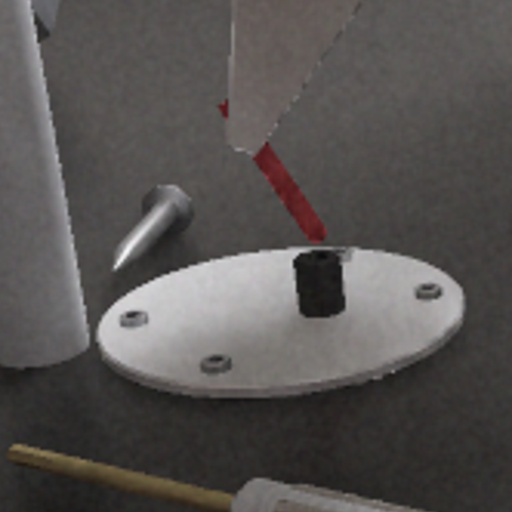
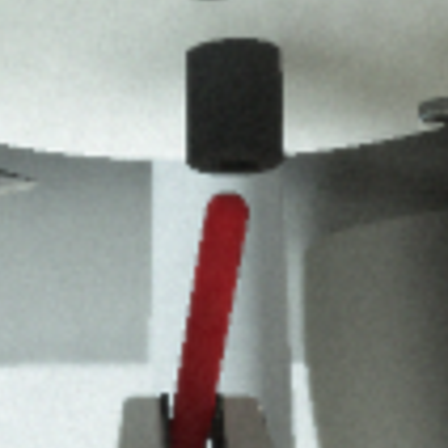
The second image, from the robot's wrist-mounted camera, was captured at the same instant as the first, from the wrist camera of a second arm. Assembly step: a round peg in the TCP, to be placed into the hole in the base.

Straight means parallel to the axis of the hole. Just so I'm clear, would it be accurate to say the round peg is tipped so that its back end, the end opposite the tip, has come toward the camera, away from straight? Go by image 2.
No

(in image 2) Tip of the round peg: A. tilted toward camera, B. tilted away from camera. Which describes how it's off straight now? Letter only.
A

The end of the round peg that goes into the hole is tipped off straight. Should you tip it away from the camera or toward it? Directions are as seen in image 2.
away

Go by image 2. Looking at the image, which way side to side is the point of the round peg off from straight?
Right

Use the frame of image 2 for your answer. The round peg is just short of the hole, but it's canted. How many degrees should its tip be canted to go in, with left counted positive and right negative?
+11°

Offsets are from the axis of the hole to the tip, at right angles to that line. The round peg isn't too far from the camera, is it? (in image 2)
No, it isn't.

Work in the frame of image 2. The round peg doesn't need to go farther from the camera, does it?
Yes, it does.

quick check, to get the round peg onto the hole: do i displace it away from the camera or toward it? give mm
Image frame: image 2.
away from the camera, 2 mm
